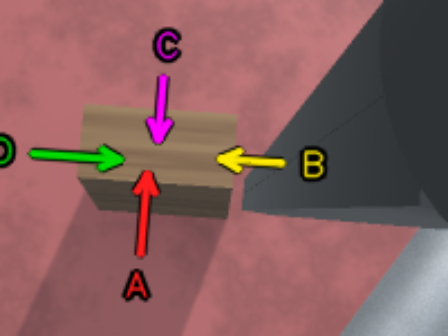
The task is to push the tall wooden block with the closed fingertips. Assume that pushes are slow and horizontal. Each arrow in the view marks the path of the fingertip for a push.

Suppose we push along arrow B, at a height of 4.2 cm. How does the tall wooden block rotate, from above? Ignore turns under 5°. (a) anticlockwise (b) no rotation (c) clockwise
b
